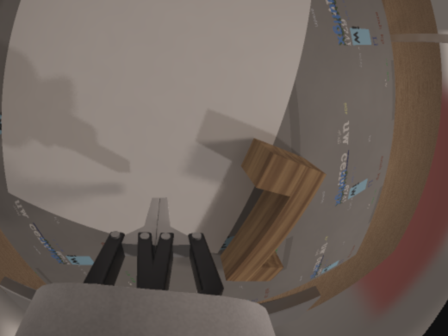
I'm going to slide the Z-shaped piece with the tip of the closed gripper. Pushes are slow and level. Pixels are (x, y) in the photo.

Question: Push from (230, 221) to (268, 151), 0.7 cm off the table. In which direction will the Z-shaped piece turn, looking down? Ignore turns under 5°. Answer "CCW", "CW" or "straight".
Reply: CW
